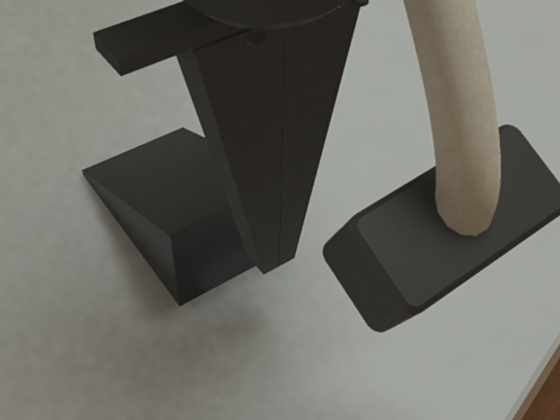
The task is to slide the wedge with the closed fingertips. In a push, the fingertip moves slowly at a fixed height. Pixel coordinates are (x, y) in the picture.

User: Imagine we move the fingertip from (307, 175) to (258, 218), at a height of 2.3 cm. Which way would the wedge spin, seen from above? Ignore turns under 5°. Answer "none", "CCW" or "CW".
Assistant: CW
